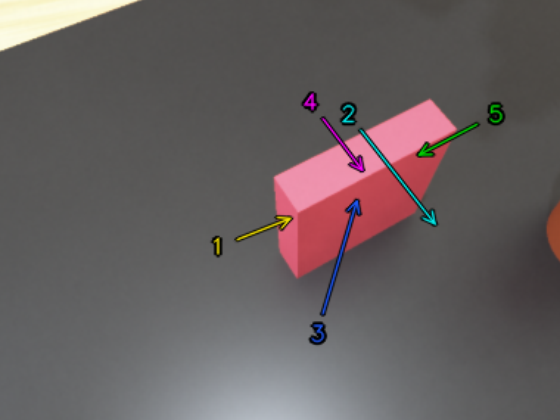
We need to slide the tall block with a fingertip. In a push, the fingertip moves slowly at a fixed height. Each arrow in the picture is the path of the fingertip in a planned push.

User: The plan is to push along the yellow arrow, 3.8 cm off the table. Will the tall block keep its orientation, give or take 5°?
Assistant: Yes
